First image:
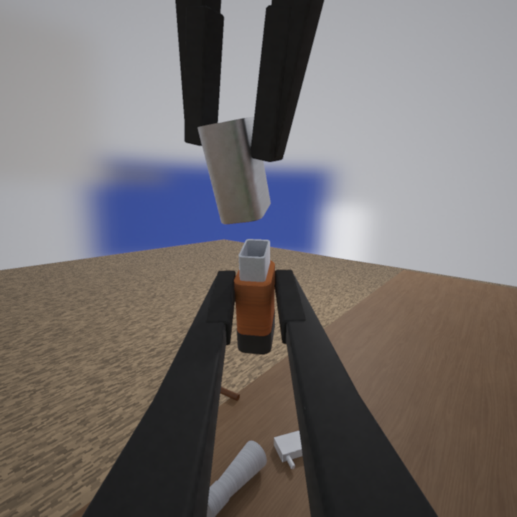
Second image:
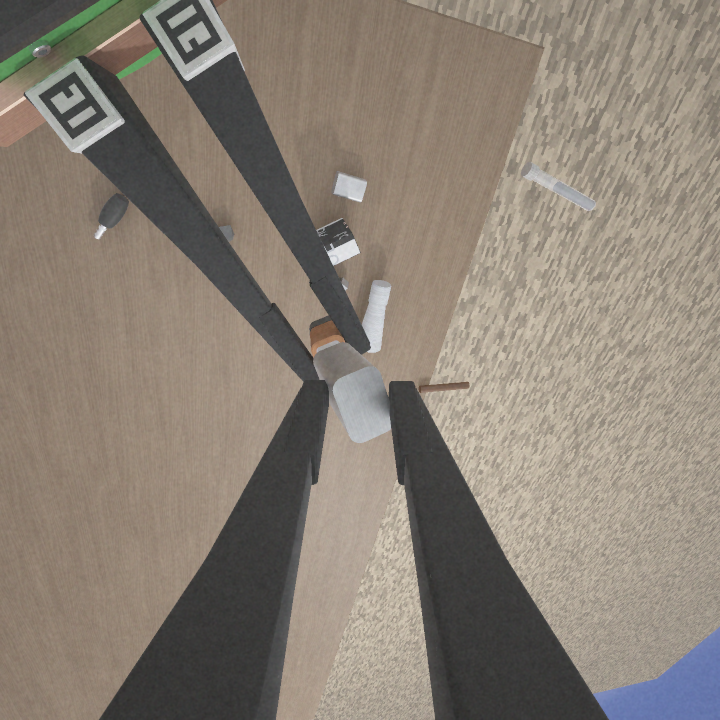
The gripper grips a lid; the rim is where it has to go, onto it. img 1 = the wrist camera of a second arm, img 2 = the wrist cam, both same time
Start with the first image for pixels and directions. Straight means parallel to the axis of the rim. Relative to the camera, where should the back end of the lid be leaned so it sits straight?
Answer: Toward the camera

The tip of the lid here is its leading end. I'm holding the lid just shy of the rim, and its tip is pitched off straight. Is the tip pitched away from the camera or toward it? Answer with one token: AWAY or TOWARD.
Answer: TOWARD

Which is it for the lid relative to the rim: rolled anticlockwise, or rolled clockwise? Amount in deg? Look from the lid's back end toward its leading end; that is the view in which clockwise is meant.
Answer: 3° clockwise

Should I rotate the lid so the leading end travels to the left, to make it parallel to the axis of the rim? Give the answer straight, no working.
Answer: yes

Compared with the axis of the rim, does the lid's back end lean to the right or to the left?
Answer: left

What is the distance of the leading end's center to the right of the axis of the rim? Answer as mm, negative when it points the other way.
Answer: -2.3

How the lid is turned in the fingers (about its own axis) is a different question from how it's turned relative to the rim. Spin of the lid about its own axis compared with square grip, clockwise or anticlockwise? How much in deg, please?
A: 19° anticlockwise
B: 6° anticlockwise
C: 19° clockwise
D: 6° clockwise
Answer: A

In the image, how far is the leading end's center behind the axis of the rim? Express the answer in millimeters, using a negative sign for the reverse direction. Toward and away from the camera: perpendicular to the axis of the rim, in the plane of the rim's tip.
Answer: -3.8

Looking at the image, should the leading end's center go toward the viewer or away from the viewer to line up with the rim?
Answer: away
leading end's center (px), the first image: (247, 212)
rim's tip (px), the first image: (254, 248)
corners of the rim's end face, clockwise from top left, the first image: (246, 238), (270, 240), (264, 258), (237, 257)
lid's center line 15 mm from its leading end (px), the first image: (237, 167)
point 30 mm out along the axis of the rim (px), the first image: (252, 163)
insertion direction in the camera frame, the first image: [0.01, 0.90, 0.43]
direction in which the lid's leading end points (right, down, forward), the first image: [0.18, 0.90, 0.40]
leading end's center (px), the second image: (339, 374)
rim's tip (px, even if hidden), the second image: (336, 370)
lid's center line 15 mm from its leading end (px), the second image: (351, 389)
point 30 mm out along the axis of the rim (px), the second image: (344, 406)
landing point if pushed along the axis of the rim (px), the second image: (336, 359)
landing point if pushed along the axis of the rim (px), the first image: (248, 252)
